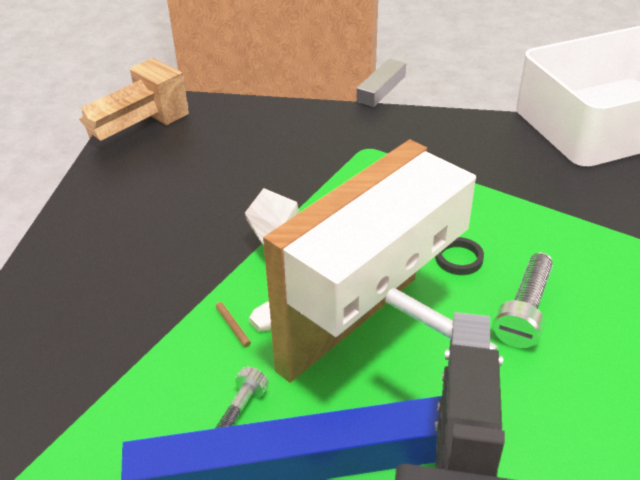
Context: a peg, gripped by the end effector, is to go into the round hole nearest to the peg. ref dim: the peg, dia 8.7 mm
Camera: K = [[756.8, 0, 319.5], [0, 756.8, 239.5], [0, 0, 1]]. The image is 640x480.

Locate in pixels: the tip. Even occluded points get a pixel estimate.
[390, 295]
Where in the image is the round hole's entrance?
[382, 284]
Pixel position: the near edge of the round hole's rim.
[379, 282]
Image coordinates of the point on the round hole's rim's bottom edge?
[377, 293]
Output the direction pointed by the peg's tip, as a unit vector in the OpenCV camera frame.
[-0.75, -0.42, 0.51]
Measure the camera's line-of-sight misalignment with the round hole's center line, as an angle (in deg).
64.0
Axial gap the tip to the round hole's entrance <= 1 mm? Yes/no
no
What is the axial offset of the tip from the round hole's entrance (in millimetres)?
8.2
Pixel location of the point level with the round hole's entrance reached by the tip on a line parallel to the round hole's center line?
[378, 287]
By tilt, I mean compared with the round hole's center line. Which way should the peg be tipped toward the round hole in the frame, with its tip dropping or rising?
rising
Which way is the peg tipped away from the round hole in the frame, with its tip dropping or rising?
dropping
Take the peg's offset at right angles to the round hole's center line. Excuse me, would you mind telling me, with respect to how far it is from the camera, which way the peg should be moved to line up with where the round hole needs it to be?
Farther from the camera
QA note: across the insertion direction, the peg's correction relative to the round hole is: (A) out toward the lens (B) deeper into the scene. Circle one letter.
B
